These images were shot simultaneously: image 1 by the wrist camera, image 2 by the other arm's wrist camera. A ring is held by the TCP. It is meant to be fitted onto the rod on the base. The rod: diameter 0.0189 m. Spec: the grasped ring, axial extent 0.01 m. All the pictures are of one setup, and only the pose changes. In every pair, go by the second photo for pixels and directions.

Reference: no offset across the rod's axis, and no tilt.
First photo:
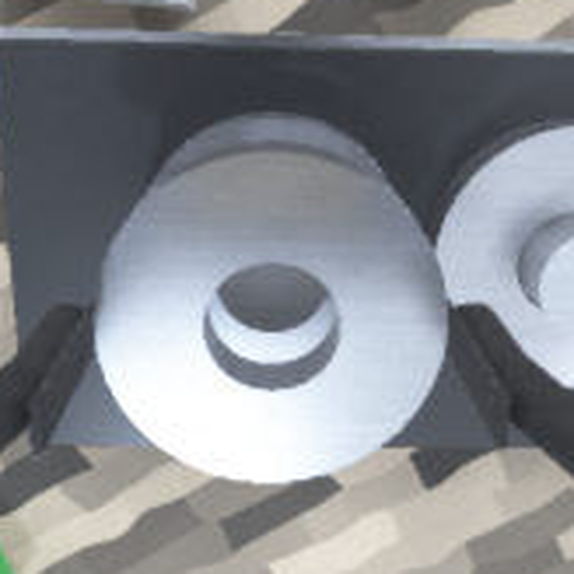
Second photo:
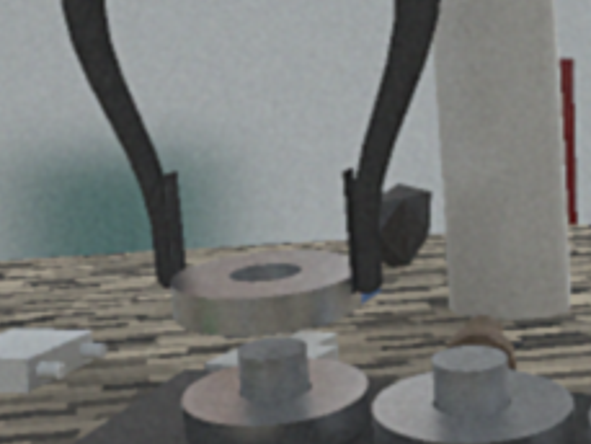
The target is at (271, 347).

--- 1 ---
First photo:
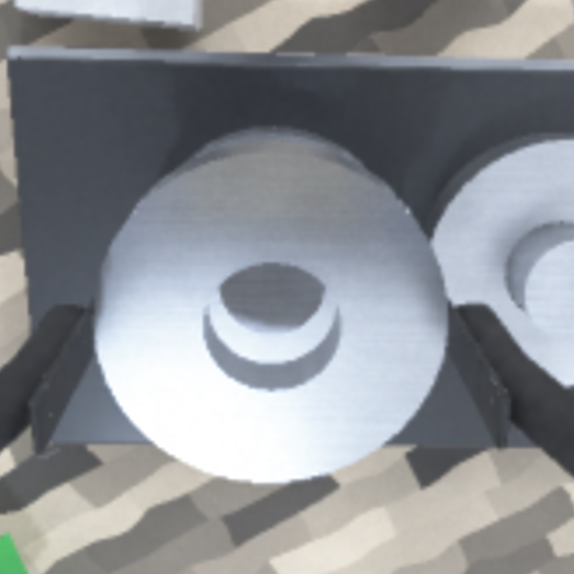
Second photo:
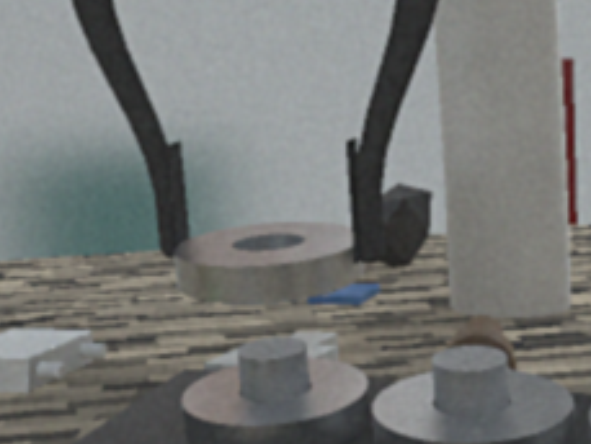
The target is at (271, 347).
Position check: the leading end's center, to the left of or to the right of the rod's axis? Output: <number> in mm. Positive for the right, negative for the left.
1.5
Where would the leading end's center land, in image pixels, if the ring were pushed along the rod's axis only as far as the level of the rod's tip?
(277, 344)

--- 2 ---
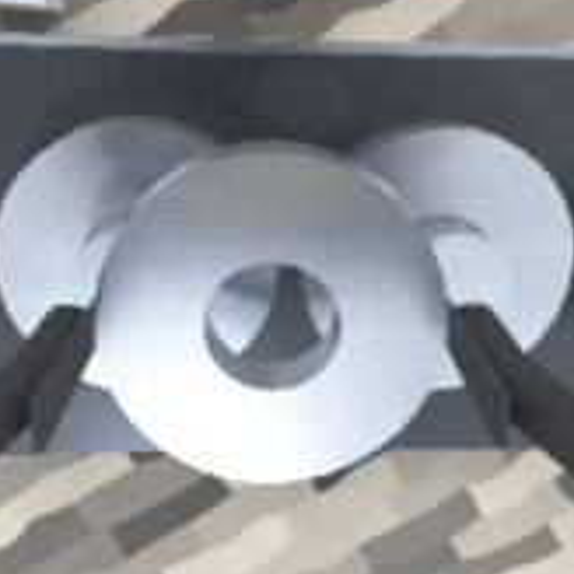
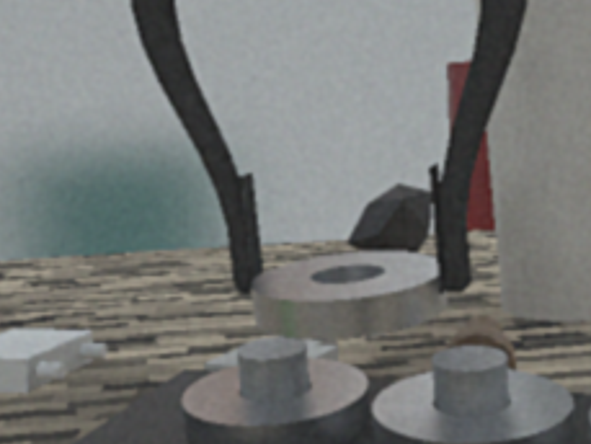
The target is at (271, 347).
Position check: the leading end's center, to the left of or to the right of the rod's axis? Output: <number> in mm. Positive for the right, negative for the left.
21.8
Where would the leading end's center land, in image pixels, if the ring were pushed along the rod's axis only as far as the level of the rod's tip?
(354, 350)
